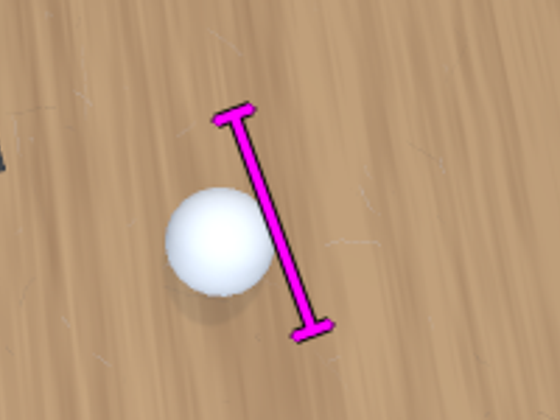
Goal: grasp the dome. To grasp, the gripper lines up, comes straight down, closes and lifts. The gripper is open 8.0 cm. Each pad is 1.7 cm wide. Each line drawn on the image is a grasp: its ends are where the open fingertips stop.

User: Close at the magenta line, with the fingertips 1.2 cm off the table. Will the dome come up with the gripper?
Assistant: No
